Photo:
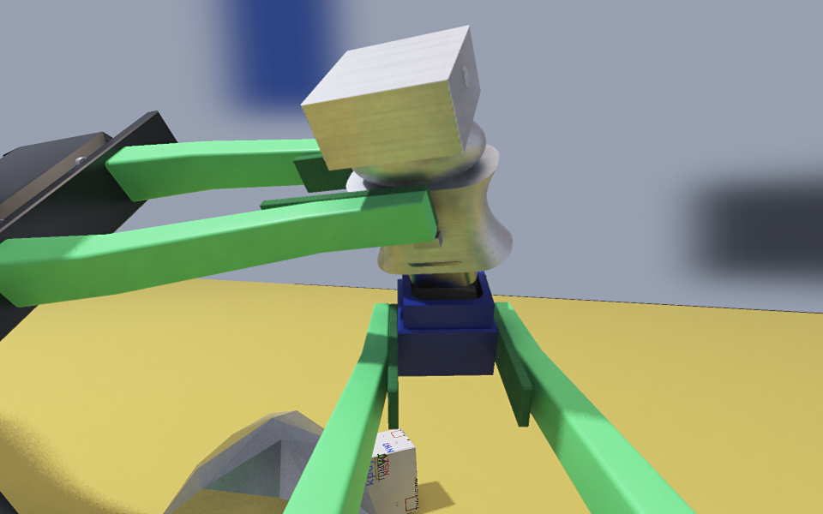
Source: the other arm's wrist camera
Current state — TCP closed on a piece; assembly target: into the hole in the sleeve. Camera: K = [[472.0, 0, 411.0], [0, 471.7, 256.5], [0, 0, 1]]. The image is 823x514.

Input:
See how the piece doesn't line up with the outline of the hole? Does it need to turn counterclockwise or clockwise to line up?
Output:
counterclockwise

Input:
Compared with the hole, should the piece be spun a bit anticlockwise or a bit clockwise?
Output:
anticlockwise

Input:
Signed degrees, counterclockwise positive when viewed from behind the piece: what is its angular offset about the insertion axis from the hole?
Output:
-16

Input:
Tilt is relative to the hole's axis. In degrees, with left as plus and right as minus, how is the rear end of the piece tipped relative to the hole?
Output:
+14°

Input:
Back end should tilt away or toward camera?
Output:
away

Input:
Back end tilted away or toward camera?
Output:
toward

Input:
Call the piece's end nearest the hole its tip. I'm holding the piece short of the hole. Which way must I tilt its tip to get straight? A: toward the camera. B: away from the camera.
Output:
A
